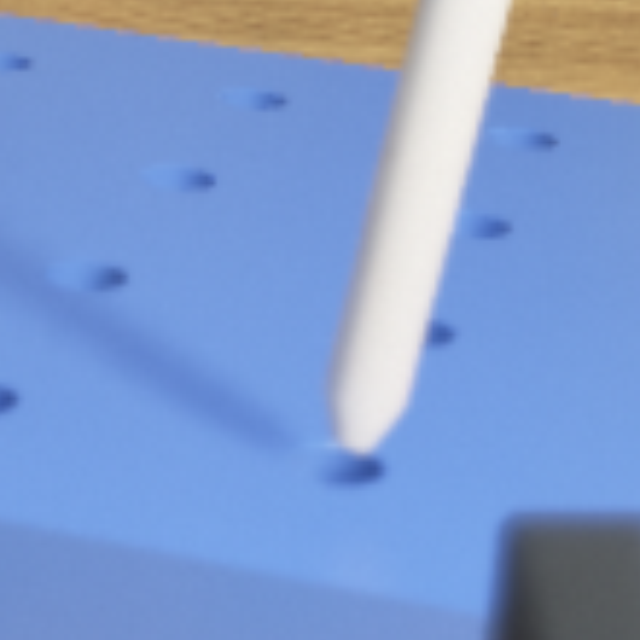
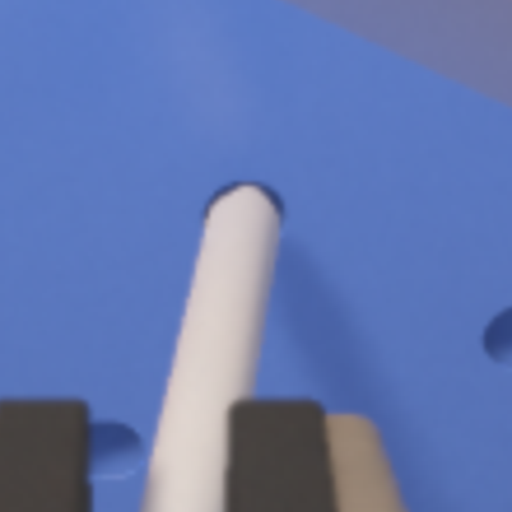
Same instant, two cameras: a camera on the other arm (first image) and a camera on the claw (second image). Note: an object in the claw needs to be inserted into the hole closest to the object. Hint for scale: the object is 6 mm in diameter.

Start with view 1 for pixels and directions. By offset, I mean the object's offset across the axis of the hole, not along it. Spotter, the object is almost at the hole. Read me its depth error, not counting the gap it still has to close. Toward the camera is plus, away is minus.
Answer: +3.5 mm
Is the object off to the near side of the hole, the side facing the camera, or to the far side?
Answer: near
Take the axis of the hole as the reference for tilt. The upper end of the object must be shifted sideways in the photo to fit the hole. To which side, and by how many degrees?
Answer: Left, 7°
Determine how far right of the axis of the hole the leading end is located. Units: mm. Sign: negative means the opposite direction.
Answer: 0.9
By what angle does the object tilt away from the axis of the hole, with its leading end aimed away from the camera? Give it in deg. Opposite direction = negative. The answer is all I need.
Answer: -4
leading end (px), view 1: (351, 441)
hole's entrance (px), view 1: (335, 463)
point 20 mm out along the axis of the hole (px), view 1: (363, 210)
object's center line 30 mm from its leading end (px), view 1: (453, 41)
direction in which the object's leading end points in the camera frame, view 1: [-0.19, 0.91, 0.37]
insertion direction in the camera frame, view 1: [-0.05, 0.90, 0.43]
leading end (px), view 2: (248, 202)
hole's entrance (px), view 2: (245, 218)
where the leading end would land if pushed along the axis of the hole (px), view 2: (246, 182)
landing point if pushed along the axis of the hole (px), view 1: (346, 484)
